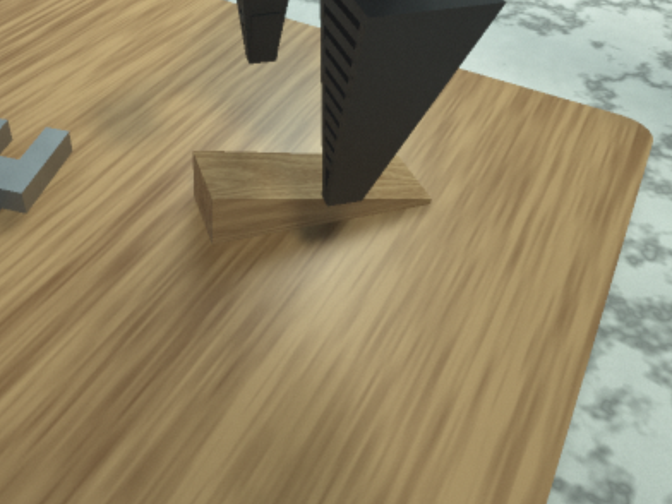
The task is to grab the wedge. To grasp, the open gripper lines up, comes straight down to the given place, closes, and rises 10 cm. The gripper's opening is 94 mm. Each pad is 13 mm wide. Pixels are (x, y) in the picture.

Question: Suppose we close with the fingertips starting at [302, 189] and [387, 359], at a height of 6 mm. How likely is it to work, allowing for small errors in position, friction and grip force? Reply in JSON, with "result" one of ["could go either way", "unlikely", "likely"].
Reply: {"result": "unlikely"}
